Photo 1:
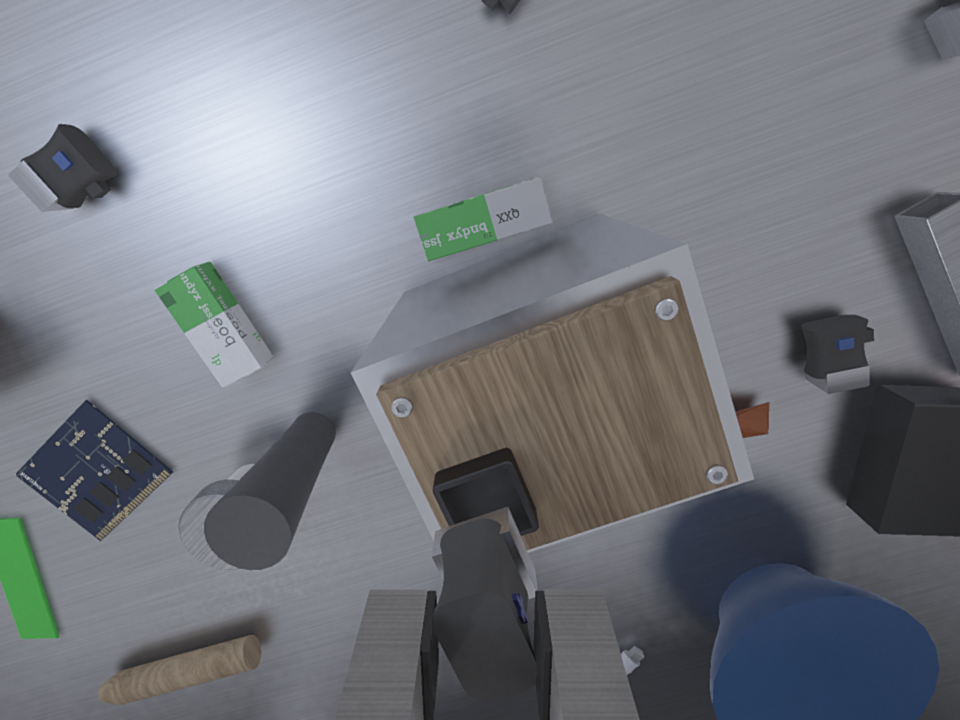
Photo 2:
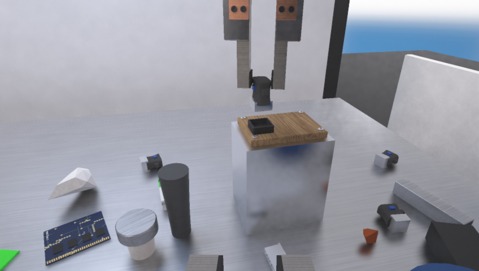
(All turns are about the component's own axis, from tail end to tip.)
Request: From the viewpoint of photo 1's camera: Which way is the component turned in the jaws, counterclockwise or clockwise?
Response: Counterclockwise

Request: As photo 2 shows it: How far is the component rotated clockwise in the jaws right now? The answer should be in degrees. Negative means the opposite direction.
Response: -21
